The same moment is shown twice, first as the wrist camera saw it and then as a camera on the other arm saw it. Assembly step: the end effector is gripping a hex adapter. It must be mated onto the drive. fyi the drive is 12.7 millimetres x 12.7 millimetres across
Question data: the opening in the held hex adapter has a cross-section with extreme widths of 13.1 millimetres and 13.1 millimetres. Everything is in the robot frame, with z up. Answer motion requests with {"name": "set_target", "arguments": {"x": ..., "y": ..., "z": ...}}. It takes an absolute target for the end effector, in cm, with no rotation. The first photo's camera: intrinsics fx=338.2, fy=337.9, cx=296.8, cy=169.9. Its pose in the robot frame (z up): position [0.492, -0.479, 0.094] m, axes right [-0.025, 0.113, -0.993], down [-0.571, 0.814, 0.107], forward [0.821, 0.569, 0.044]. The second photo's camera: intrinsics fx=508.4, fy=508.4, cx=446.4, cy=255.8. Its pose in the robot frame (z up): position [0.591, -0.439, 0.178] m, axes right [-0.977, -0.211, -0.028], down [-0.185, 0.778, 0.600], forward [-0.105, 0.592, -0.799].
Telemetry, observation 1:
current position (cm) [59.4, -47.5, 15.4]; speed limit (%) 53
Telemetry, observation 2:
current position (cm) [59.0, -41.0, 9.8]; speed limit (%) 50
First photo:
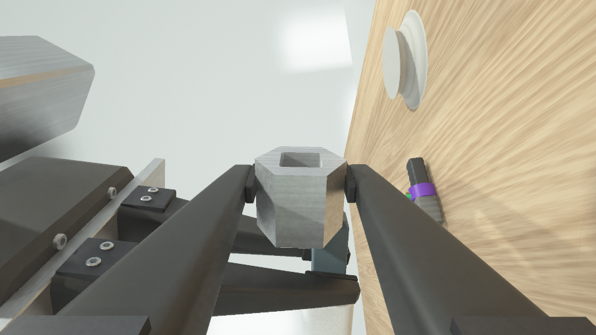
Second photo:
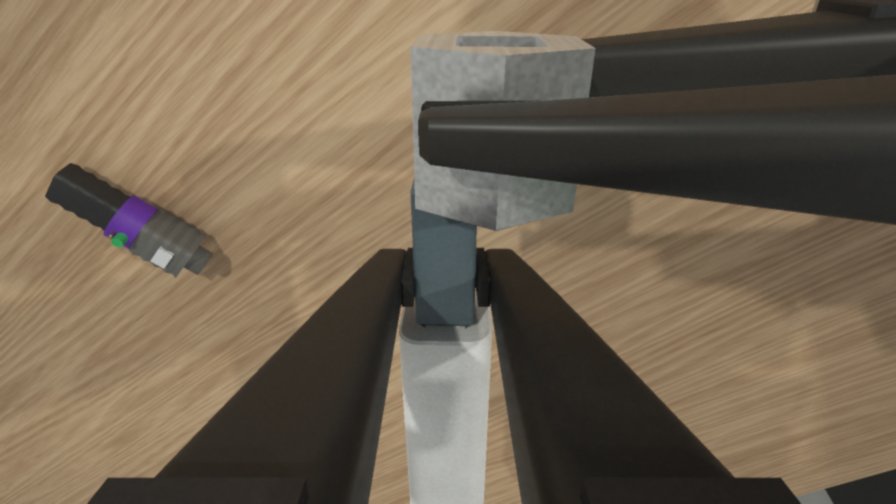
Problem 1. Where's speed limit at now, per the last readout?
50%

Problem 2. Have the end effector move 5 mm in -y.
{"name": "set_target", "arguments": {"x": 59.0, "y": -41.5, "z": 9.8}}

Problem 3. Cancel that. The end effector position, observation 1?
[59.4, -47.5, 15.4]

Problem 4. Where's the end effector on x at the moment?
59.0 cm
